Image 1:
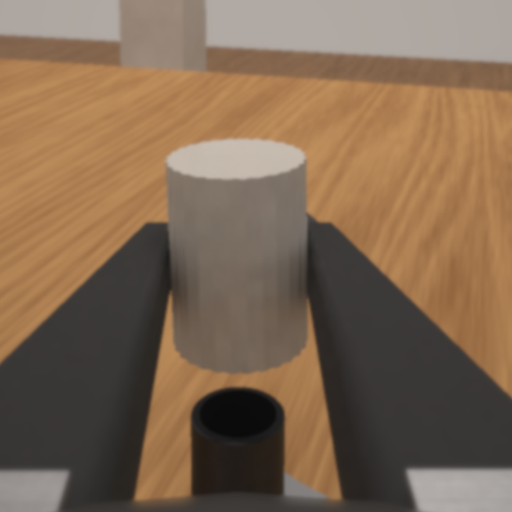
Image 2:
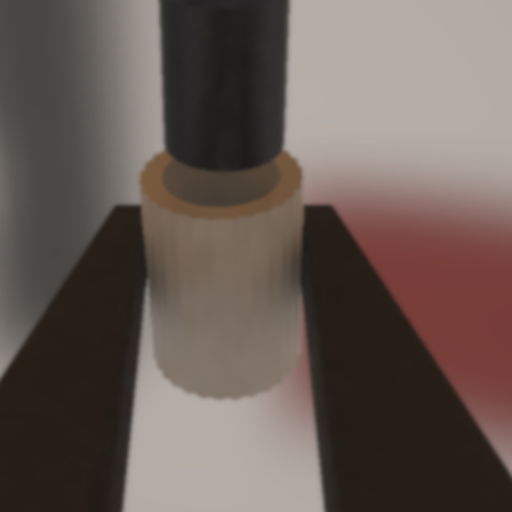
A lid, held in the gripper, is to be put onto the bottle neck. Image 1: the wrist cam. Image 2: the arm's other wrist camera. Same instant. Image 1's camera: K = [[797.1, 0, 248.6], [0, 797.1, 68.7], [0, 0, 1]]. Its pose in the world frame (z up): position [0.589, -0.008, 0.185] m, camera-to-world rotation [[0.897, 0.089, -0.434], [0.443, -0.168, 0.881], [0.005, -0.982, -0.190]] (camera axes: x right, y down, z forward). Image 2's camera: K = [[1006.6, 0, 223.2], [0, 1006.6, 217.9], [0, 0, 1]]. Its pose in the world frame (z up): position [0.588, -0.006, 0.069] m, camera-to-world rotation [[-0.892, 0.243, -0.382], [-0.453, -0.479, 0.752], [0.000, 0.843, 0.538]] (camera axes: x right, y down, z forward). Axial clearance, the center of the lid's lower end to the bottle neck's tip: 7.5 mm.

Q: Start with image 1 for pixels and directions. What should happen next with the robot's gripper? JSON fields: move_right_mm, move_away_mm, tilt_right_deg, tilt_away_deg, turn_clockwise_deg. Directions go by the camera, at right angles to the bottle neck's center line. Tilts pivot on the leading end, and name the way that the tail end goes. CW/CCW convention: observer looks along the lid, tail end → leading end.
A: {"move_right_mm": -0.3, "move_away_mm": -6.3, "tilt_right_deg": 2, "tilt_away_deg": -1, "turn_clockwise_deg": 0}
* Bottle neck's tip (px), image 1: [238, 412]
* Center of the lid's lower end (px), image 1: [240, 337]
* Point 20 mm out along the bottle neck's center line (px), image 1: [238, 273]
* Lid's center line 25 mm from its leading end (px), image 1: [236, 164]
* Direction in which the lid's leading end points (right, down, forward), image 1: [0.02, 0.98, 0.18]
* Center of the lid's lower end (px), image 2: [221, 175]
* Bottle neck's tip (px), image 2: [224, 143]
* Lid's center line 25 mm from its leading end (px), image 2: [226, 343]
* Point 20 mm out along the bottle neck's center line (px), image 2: [224, 296]
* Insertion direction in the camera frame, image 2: [0.00, -0.84, -0.54]
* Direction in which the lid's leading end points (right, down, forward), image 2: [-0.03, -0.84, -0.55]
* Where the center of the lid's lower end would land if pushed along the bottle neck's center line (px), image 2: [221, 116]
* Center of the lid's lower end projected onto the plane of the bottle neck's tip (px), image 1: [240, 385]
